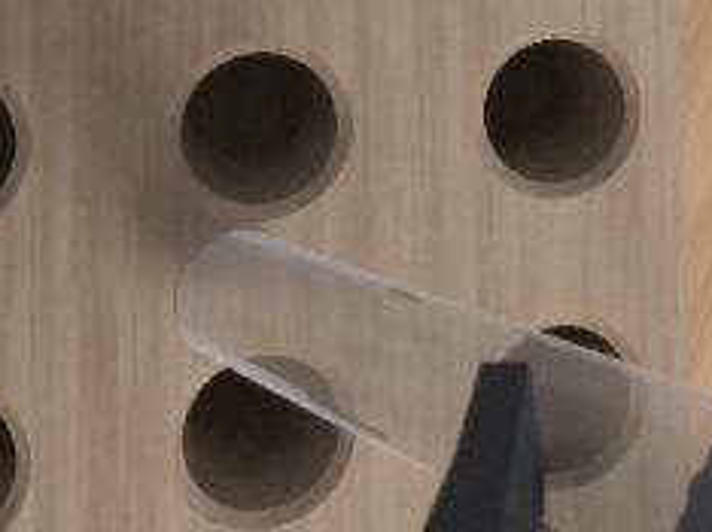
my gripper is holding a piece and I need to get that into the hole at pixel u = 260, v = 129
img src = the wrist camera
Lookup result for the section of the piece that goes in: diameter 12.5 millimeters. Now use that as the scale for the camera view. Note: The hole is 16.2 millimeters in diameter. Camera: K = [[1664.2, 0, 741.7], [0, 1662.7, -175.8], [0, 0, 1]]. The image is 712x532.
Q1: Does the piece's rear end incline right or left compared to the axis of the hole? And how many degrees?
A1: right, 21°
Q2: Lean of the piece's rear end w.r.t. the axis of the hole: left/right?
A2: right
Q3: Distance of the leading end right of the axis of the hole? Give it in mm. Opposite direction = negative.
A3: -3
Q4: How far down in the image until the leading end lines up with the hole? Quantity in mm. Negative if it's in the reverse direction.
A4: -15
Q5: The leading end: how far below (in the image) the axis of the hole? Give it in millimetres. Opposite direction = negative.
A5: 15
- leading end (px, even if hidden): (231,292)
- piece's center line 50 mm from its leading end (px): (485,403)
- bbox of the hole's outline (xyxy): [180, 53, 337, 206]
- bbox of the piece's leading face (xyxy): [176, 235, 284, 349]
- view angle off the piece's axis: 25°
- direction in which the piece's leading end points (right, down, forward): [-0.63, 0.05, 0.78]
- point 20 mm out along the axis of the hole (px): (267,155)
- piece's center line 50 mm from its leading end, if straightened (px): (243,439)
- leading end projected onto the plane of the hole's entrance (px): (230,276)
